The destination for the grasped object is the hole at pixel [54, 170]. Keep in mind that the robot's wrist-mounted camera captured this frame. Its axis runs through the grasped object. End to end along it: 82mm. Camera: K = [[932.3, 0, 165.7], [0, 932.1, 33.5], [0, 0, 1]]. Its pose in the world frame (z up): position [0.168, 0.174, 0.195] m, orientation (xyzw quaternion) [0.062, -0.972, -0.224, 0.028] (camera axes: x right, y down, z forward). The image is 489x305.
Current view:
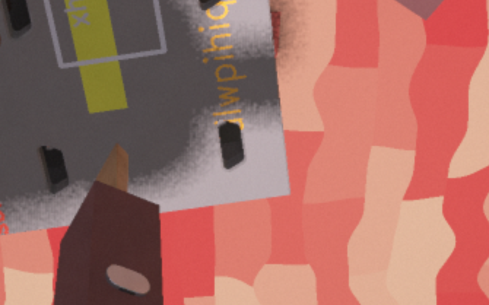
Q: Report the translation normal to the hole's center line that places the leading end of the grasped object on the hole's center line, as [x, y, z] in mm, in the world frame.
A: [11.5, 16.1, 0.0]
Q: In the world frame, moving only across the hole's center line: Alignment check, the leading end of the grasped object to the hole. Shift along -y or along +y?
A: +y
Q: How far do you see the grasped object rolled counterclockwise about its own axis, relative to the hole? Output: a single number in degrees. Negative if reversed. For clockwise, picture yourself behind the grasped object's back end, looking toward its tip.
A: -35
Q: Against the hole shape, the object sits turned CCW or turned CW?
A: CW
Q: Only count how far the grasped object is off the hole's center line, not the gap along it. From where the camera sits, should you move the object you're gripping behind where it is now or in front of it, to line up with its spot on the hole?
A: Behind
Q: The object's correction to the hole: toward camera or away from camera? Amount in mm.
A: Away from camera, 16.0 mm.
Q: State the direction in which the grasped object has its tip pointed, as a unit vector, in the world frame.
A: [0.00, -0.01, -1.00]
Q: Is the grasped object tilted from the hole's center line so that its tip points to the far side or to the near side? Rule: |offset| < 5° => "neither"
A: neither
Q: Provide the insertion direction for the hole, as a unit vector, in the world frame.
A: [0.00, 0.00, -1.00]
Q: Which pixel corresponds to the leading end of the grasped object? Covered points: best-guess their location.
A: (111, 167)
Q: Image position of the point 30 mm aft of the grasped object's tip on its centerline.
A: (107, 270)
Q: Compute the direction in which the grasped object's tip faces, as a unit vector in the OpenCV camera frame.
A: [-0.03, -0.44, 0.90]
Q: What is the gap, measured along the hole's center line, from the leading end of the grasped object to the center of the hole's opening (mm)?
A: 20.5 mm
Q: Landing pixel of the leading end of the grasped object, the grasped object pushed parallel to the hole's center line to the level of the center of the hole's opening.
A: (114, 113)
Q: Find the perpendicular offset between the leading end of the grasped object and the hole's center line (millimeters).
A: 19.8 mm
